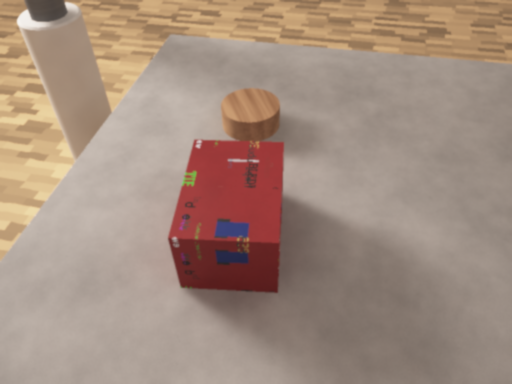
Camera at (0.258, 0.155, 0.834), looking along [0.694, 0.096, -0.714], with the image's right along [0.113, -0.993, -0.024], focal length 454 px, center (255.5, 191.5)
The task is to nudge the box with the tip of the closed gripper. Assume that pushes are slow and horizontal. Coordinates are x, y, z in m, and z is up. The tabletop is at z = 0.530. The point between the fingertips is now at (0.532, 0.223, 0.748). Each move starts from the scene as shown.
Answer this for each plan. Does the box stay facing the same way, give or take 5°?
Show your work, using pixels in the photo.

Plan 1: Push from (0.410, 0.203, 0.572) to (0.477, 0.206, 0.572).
Center of mass: (234, 212)
Path: (218, 302) to (230, 223)
The line of the push goes through the center of mass.
That leaves almost no lever to turn it.
Answer: Yes

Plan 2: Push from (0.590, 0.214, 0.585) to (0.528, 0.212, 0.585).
Center of mass: (234, 212)
Path: (239, 119) to (232, 165)
Looking along the push, its line passes 0.003 m right of the center of mass.
That leaves almost no lever to turn it.
Answer: Yes
